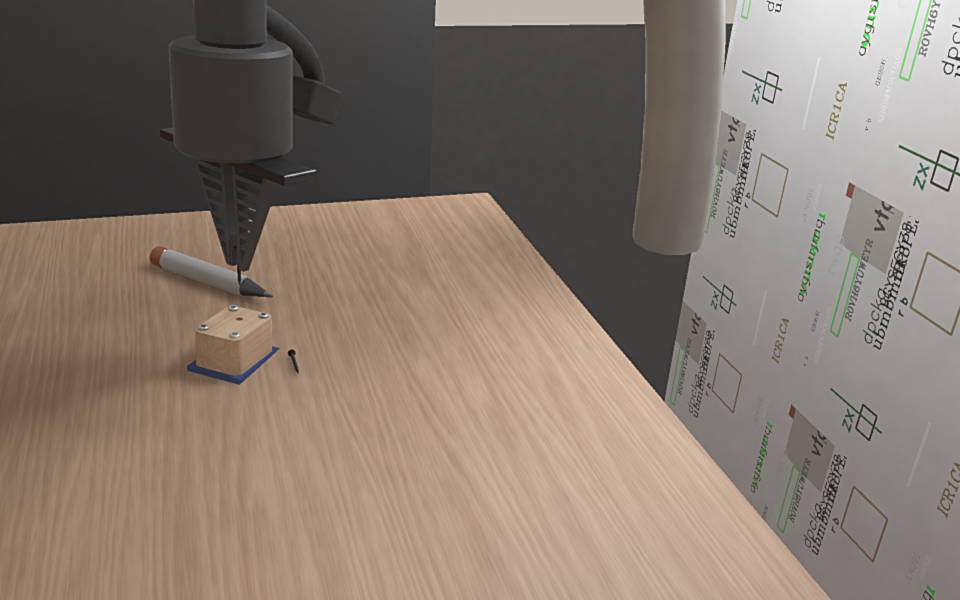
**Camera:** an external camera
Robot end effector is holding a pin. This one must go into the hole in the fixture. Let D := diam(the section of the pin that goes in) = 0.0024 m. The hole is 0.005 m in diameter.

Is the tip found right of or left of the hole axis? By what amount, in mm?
1 mm right

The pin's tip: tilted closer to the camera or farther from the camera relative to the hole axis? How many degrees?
Hard to tell from this view: somewhere between 21 degrees closer and 15 degrees farther. A closer look or another angle would help.

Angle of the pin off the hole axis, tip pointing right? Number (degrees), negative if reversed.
0

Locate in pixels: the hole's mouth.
(239, 319)

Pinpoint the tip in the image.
(239, 285)

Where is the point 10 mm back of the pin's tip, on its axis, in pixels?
(239, 271)

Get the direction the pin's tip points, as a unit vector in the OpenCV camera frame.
[-0.08, 0.91, 0.40]

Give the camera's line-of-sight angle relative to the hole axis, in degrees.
65

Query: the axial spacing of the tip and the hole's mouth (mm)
24

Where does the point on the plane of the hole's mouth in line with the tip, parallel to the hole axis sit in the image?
(240, 318)
